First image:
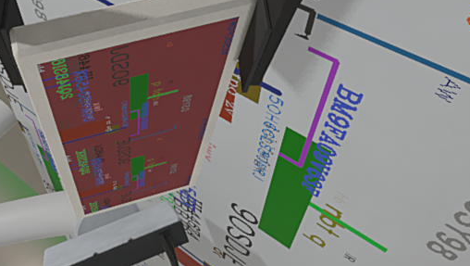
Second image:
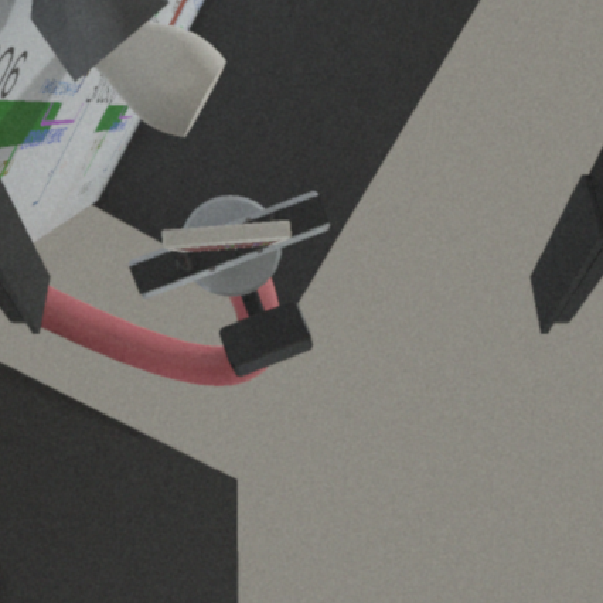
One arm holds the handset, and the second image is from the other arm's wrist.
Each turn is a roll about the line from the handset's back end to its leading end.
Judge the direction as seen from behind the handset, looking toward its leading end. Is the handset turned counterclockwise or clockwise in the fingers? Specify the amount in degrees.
Counterclockwise, 16°
